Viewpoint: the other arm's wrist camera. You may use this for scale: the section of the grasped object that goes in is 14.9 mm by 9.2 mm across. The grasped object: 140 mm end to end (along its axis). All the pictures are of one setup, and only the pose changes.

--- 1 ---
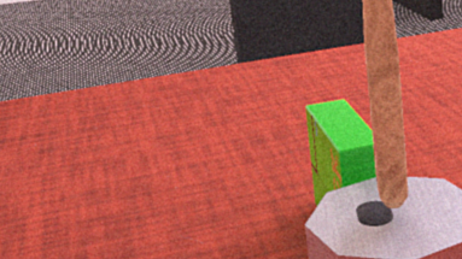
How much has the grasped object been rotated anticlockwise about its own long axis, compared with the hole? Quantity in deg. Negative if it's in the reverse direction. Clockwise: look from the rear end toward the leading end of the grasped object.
-2
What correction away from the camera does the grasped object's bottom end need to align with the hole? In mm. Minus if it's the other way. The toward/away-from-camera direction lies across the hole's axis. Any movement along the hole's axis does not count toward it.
-0.8
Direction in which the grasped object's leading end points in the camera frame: [0.07, 0.88, 0.47]
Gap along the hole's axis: 3.6 mm

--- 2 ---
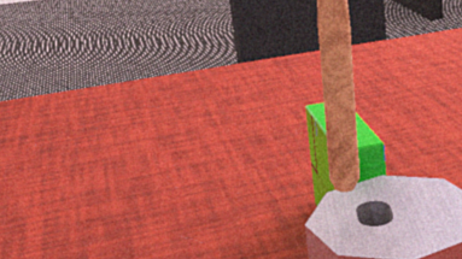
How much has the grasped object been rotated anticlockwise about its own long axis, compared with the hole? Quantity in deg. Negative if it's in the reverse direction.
-4
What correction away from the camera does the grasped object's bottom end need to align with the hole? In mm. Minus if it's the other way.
0.9
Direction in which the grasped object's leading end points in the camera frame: [0.05, 0.95, 0.30]
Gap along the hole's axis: 10.7 mm

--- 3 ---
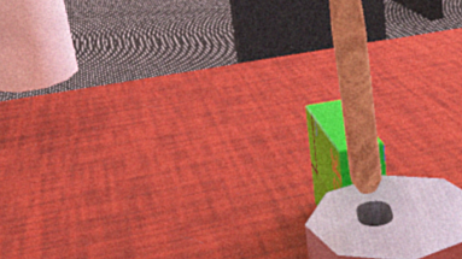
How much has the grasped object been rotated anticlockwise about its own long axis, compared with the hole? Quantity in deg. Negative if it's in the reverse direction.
0
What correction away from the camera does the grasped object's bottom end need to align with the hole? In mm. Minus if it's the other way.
1.6
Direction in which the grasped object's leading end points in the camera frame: [0.09, 0.92, 0.37]
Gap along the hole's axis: 10.2 mm

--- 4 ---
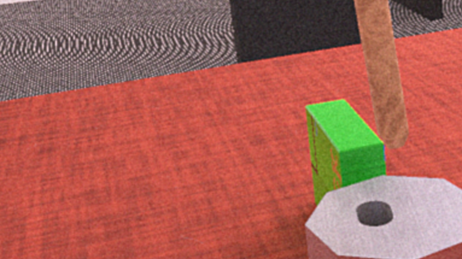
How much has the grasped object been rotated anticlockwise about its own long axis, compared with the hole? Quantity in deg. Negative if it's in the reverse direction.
2
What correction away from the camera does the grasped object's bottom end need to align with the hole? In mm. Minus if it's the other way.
-5.6
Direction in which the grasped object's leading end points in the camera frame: [0.16, 0.94, 0.30]
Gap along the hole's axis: 21.1 mm

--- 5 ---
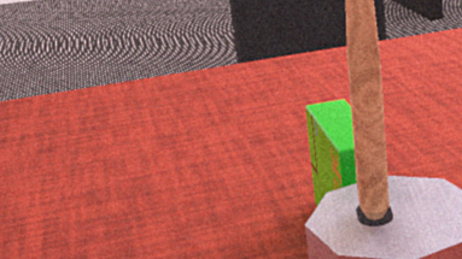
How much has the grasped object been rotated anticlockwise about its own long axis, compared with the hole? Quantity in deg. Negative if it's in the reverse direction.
0
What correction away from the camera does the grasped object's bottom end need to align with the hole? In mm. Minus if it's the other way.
0.0
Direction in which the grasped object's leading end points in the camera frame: [0.05, 0.93, 0.37]
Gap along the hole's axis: 0.2 mm

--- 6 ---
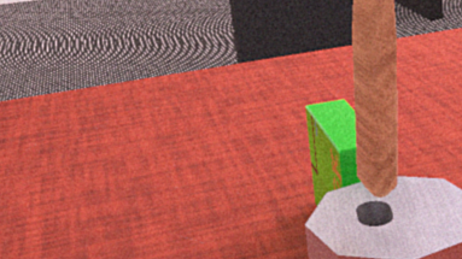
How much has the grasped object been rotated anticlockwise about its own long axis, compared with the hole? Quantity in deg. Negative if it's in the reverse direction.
23
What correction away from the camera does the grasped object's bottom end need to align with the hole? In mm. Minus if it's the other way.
4.7
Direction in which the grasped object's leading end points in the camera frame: [0.01, 0.84, 0.54]
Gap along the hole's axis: 10.9 mm
